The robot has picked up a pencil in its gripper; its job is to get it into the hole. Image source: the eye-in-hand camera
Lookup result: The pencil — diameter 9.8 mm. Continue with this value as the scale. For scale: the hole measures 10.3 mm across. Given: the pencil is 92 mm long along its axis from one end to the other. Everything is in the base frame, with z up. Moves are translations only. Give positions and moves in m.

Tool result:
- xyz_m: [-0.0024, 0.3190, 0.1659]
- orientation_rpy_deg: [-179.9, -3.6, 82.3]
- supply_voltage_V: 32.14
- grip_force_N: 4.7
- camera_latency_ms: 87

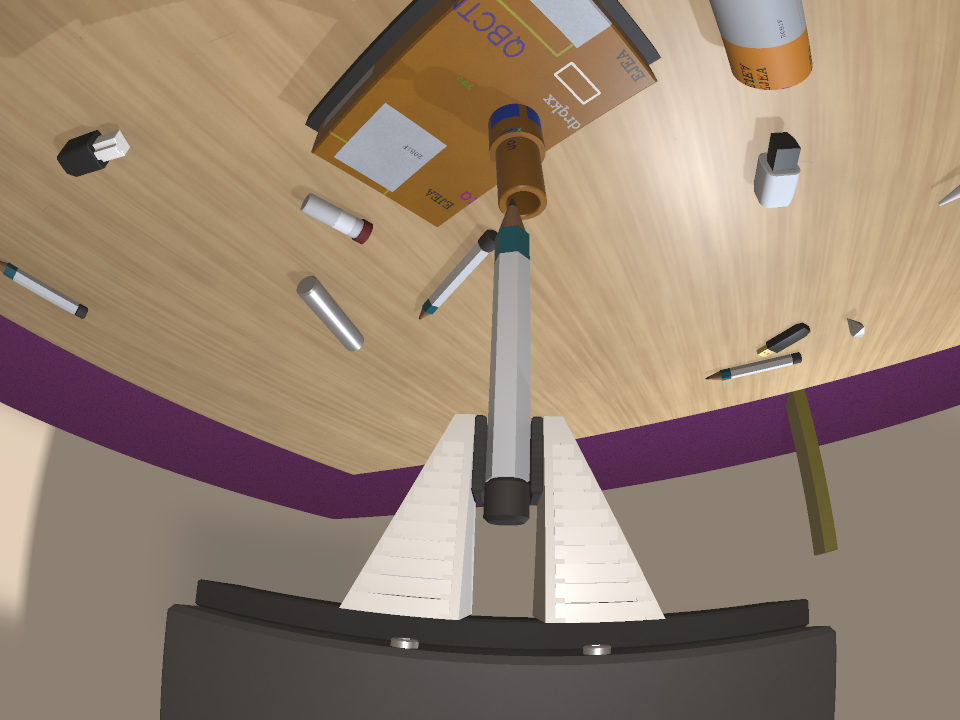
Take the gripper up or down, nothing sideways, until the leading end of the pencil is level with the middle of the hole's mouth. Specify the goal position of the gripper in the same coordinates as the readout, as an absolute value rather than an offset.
[-0.0024, 0.3190, 0.1657]
